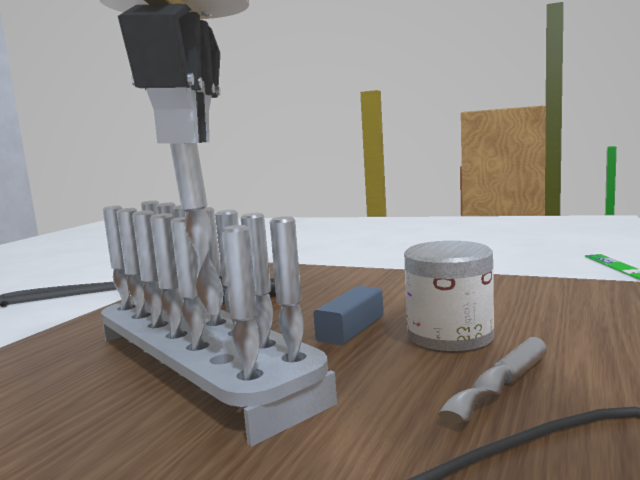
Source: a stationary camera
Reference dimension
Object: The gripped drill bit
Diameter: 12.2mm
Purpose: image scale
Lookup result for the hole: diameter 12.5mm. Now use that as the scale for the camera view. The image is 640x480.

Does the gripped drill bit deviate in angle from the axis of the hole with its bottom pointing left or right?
Right
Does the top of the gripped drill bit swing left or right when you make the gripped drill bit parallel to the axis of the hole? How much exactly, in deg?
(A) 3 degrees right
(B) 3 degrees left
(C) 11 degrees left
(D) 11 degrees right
A
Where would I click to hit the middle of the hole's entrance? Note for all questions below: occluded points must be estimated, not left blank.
(221, 359)
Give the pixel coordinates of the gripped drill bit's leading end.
(213, 311)
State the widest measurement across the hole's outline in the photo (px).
25 px
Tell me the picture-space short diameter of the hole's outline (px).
10 px
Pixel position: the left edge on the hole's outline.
(209, 361)
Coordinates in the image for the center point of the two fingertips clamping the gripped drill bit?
(184, 143)
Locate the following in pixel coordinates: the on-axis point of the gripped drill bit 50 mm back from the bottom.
(195, 211)
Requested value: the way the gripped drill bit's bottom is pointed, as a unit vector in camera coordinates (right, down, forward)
[0.13, 0.97, 0.20]
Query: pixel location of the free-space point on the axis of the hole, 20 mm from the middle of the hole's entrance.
(217, 321)
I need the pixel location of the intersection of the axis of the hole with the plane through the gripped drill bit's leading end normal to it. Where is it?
(216, 310)
